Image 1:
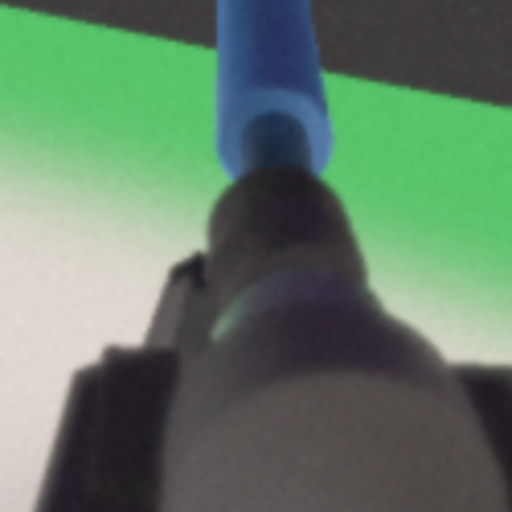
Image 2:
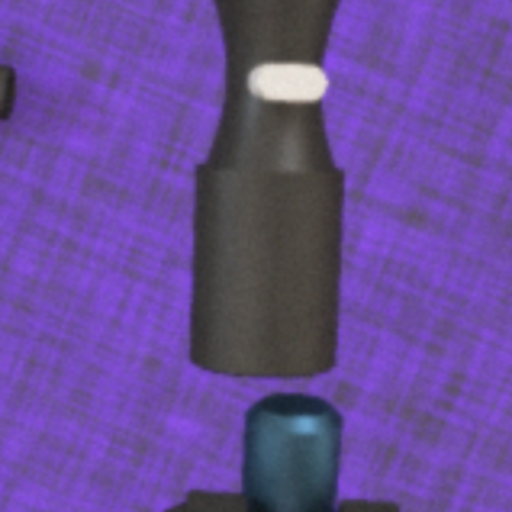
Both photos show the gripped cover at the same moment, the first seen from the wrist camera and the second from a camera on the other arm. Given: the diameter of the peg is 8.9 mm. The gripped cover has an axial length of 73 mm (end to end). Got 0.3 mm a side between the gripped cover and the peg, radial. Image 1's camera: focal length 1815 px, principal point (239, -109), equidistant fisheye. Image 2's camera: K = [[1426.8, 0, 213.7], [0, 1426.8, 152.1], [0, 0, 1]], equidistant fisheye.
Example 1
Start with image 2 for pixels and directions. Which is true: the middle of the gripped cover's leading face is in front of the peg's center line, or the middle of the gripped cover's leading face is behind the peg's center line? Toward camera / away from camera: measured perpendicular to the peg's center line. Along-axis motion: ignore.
behind
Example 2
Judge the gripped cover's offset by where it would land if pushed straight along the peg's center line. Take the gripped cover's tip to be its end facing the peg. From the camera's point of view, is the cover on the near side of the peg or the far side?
The far side.
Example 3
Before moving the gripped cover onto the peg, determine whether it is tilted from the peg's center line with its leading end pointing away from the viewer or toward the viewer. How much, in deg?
6.8° toward
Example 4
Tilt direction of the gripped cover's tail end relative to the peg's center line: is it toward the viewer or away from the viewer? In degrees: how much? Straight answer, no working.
6.8° away
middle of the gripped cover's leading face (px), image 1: (278, 235)
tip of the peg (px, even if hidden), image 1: (288, 306)
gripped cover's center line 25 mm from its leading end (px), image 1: (292, 307)
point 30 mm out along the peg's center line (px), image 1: (300, 445)
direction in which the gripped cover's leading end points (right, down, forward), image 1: [-0.03, -0.05, 1.00]
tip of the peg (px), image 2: (294, 404)
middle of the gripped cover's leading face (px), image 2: (262, 363)
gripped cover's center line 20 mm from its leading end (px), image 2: (270, 154)
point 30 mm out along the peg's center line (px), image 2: (313, 73)
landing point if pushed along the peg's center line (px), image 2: (261, 376)
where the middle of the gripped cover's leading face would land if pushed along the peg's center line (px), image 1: (277, 230)
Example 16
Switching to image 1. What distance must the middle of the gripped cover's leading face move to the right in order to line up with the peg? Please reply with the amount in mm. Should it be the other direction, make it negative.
0.4
